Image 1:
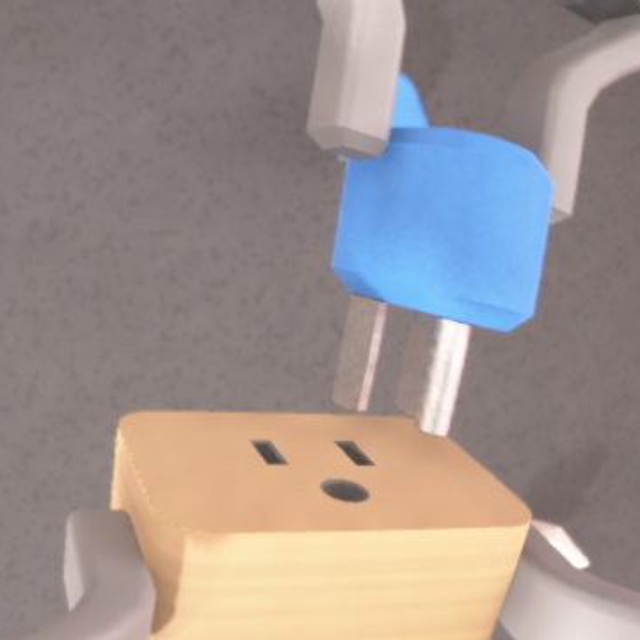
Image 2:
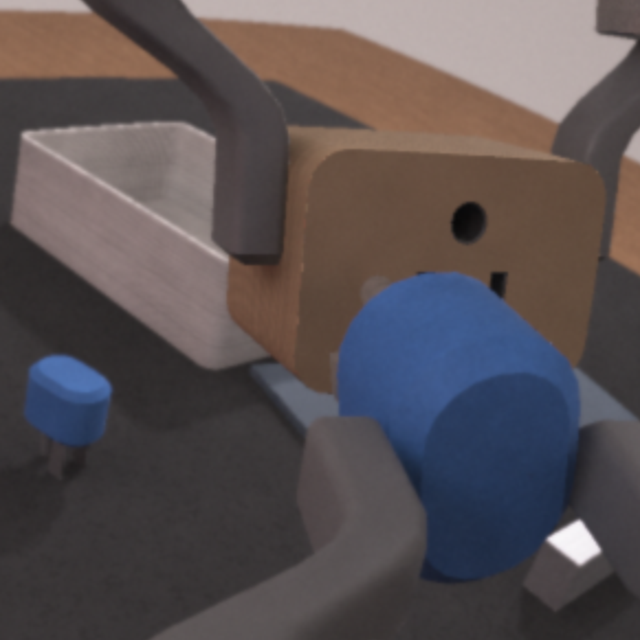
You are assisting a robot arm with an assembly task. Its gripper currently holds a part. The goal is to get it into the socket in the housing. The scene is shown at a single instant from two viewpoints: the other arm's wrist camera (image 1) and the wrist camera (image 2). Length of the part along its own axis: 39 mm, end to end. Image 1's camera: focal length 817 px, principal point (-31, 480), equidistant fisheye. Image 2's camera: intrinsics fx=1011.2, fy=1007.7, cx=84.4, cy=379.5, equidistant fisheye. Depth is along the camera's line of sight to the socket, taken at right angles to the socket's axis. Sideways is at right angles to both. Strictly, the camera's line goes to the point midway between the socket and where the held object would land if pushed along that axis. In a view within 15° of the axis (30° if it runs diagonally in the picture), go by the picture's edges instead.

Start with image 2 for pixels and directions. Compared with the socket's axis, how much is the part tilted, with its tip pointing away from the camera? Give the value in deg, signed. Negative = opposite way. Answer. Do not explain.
3
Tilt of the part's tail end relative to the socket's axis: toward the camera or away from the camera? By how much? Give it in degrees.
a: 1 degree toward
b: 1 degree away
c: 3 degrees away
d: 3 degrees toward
d
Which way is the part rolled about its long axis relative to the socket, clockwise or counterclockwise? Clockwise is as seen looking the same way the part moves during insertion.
Counterclockwise
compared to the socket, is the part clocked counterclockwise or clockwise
counterclockwise
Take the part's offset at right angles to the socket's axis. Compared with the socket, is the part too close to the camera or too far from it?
Too close
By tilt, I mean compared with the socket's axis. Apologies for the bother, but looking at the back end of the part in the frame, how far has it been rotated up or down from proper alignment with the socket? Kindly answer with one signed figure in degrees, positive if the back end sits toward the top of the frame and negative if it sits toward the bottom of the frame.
-9°
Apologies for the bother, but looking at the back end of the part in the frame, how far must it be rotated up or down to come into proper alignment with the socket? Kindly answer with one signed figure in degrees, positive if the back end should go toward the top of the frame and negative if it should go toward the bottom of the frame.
+9°
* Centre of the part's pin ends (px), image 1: (402, 420)
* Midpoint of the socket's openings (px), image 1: (326, 469)
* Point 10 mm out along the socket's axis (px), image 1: (340, 395)
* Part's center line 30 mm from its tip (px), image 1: (442, 208)
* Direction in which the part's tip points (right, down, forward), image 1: [-0.11, 0.94, 0.33]
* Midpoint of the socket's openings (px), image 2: (464, 263)
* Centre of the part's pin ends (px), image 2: (377, 330)
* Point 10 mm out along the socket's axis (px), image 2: (502, 280)
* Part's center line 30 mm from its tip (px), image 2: (463, 438)
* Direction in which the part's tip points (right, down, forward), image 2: [-0.07, -0.45, 0.89]
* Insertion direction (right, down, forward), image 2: [-0.18, -0.33, 0.92]
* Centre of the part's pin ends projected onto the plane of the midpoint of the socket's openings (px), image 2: (366, 322)
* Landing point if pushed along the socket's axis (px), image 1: (397, 443)
